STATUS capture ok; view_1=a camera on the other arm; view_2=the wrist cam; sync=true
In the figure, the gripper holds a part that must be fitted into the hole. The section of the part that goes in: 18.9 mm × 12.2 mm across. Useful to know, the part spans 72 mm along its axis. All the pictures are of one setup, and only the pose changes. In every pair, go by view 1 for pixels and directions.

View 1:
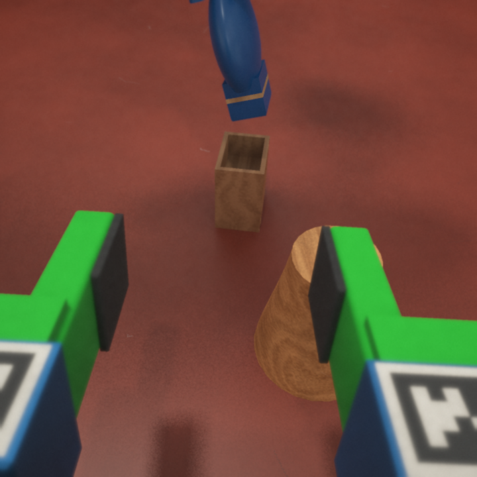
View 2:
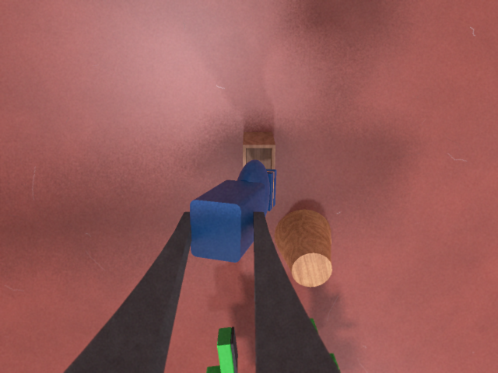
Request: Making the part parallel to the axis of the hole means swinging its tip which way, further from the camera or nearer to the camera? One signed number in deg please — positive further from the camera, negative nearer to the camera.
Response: 10
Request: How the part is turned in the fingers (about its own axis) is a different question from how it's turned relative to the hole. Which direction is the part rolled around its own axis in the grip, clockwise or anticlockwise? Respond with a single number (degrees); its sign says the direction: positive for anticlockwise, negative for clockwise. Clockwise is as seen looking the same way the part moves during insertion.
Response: -1
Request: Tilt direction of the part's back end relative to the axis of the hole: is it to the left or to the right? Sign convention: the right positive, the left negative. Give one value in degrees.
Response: -16
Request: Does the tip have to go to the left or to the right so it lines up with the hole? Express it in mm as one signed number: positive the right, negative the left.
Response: -2.5
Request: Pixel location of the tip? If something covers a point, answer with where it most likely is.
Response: (252, 108)

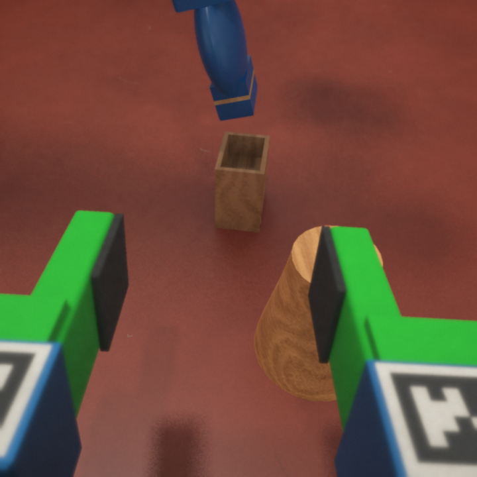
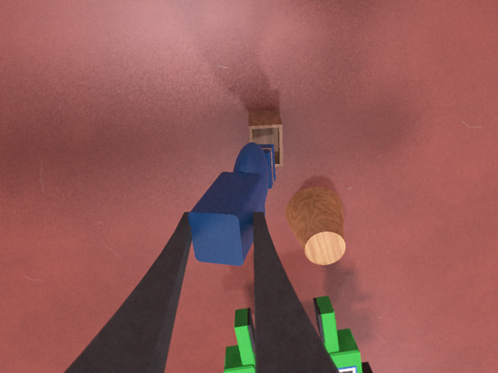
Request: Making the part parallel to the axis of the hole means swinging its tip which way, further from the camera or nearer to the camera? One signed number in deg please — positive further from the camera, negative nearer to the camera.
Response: 1
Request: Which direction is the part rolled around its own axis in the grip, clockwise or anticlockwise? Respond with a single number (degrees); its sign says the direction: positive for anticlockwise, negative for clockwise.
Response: 5
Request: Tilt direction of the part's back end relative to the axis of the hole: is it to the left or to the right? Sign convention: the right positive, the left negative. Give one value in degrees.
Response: -16
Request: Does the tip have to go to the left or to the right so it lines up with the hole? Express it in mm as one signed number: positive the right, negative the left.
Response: 2.1
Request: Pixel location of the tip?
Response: (239, 104)

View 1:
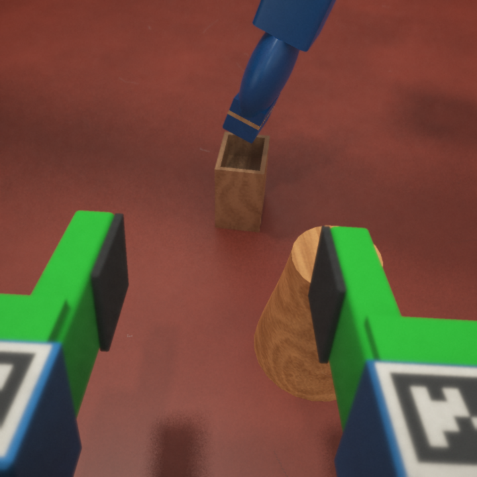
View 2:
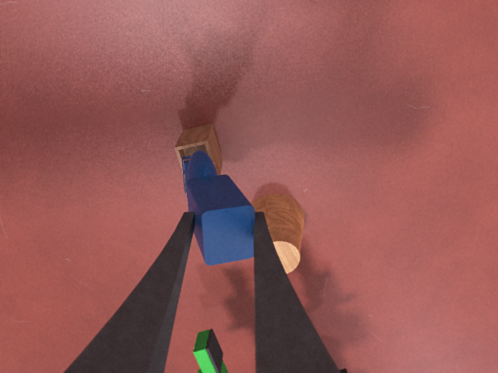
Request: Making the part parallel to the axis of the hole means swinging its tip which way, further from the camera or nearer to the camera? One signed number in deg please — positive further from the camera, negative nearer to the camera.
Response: -1
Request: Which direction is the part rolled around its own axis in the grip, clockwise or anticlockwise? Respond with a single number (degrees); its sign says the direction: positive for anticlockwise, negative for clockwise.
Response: 1
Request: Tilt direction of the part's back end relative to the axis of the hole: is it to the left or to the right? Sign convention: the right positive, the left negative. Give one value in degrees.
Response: 18
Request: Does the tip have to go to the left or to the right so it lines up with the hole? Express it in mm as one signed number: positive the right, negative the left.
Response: -0.2
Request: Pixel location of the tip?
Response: (245, 125)
